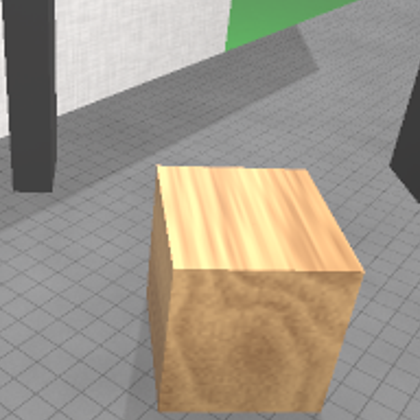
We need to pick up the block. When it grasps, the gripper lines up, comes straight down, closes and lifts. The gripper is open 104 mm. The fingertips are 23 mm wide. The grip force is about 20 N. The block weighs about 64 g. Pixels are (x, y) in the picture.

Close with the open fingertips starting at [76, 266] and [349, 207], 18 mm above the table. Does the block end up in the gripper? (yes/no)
no
